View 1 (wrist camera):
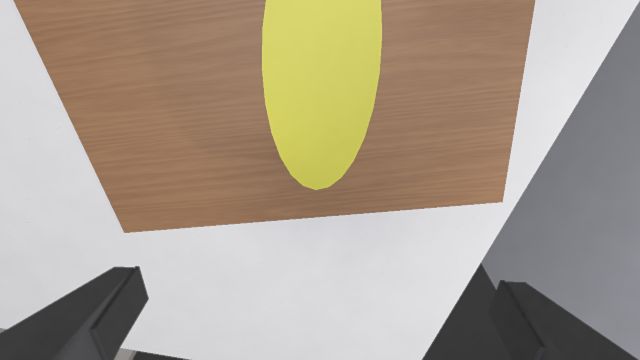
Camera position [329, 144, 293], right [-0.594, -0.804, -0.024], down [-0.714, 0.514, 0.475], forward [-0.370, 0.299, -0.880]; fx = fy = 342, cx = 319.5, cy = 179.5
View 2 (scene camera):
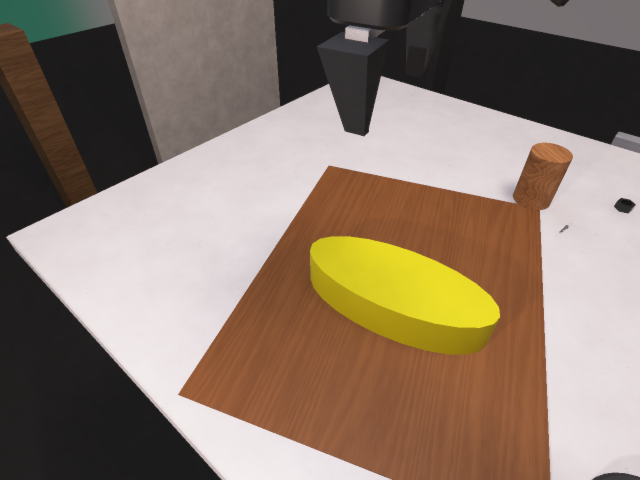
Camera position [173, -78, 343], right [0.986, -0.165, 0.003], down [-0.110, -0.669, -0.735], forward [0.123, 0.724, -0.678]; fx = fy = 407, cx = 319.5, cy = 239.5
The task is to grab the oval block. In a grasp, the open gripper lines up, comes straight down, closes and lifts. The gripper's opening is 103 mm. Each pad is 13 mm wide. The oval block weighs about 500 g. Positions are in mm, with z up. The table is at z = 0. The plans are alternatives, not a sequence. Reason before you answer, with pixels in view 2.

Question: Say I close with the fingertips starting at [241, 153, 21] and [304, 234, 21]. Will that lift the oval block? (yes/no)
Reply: Open fingertips: [348, 316] and [388, 251]
Their height above the table: 21 mm
Way in: clear.
The fingers overlap it by 22 mm from their tips.
Width at the pads: 80 mm
Once gripped, the pads press on it head-on.
Weight: about 500 g
Center of mass: [395, 291], 28 mm horizontally from the middle of where it's gripped
The pads can hold that.
Answer: yes

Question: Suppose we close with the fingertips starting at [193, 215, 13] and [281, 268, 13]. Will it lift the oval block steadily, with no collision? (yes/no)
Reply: Open fingertips: [292, 280] and [360, 238]
Their height above the table: 13 mm
Way in: clear.
The fingers overlap it by 30 mm from their tips.
They meet a corner or a slope.
That's too steep for friction to hold.
Answer: no

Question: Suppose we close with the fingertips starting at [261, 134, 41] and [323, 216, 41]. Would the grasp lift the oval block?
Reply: Open fingertips: [375, 317] and [412, 247]
Their height above the table: 41 mm
Way in: clear.
The fingers overlap it by 3 mm from their tips.
Width at the pads: 82 mm
Once gripped, the pads press on it head-on.
Weight: about 500 g
Center of mass: [395, 291], 2 mm horizontally from the middle of where it's gripped
The pads can hold that.
Answer: Yes

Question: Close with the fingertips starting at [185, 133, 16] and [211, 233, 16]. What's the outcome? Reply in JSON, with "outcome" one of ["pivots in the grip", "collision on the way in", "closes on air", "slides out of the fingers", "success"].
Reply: Open fingertips: [293, 344] and [306, 264]
Their height above the table: 16 mm
Way in: a finger hits the oval block at [311, 247].
Answer: {"outcome": "collision on the way in"}

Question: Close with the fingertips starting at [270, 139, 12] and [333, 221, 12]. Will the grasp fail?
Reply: Open fingertips: [381, 329] and [415, 262]
Their height above the table: 12 mm
Way in: clear.
The fingers overlap it by 32 mm from their tips.
Width at the pads: 82 mm
Once gripped, the pads press on it head-on.
Weight: about 500 g
Center of mass: [395, 291], 3 mm horizontally from the middle of where it's gripped
The pads can hold that.
Answer: No
